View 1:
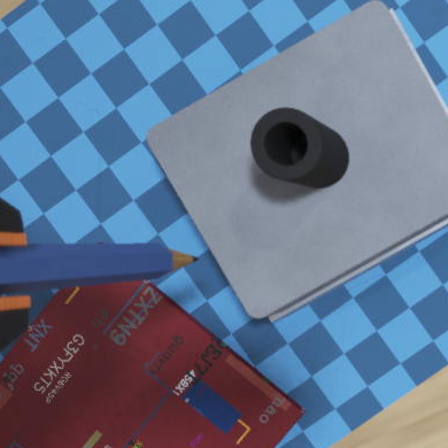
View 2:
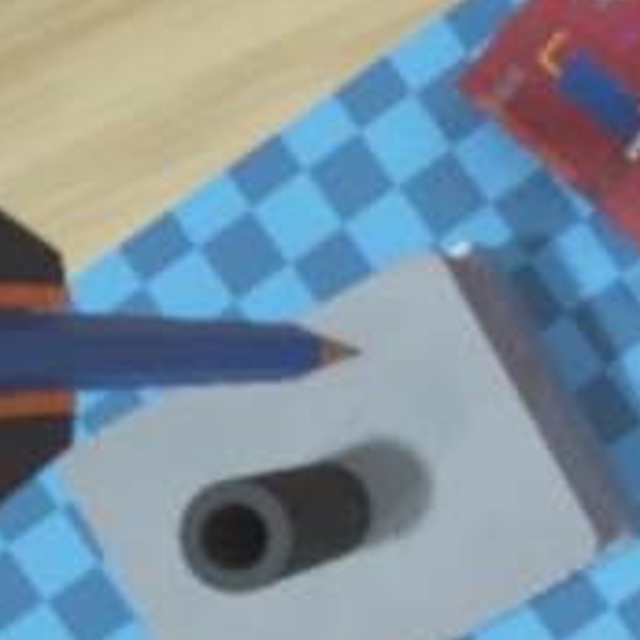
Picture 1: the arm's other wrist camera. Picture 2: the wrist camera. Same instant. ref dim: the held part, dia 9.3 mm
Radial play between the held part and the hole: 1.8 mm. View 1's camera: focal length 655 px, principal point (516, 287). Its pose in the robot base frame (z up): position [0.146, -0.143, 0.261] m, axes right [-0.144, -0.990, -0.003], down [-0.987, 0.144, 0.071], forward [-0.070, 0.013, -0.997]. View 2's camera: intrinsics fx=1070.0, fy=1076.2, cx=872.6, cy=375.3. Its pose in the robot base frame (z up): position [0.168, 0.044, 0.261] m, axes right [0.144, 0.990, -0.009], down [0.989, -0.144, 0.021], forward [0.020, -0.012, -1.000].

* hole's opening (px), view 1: (286, 143)
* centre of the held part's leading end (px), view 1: (197, 258)
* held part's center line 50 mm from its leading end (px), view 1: (81, 264)
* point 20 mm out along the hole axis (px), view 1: (259, 132)
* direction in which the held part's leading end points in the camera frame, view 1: [0.02, -0.07, 1.00]
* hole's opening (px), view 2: (234, 536)
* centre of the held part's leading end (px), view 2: (358, 352)
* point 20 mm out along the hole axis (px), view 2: (161, 557)
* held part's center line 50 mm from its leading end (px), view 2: (179, 352)
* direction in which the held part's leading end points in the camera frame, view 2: [0.00, -0.02, 1.00]
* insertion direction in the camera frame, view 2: [0.01, -0.02, 1.00]
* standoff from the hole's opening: 4 mm
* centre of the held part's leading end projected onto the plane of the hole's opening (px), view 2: (369, 352)
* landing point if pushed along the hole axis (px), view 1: (204, 258)
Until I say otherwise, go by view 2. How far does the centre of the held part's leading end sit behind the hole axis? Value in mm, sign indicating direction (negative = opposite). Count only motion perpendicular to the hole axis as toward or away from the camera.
-30
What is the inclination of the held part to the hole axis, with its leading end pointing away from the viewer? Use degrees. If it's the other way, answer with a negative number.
1
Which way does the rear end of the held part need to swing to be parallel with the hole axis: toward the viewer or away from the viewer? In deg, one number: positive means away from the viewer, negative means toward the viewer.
1
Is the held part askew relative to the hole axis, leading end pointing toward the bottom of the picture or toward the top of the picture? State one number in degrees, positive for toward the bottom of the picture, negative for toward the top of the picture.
0
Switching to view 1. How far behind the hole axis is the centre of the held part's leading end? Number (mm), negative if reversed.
20
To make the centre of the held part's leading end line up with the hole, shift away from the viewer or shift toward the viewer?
toward
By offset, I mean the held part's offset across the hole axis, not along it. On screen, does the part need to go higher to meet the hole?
Yes
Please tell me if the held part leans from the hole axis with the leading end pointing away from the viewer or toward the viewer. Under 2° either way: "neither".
neither
